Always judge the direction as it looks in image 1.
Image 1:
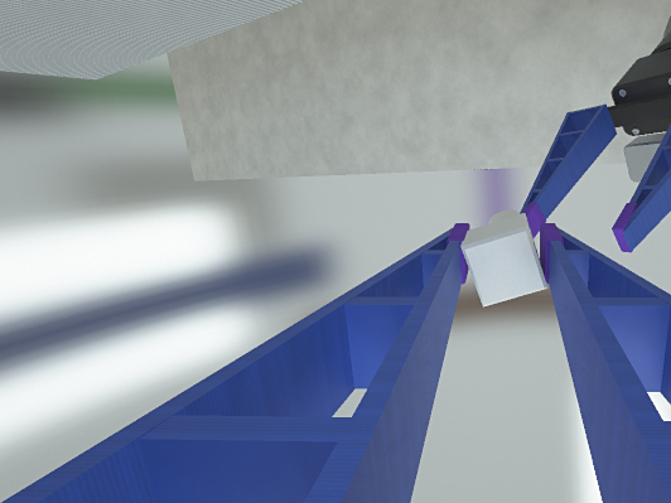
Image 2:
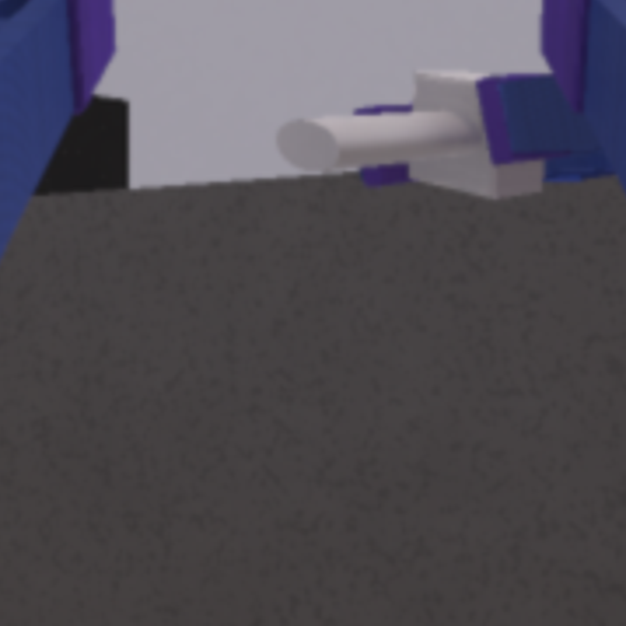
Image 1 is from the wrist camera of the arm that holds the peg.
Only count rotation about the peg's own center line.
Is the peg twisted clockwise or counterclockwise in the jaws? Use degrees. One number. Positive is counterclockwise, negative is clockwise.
17.7
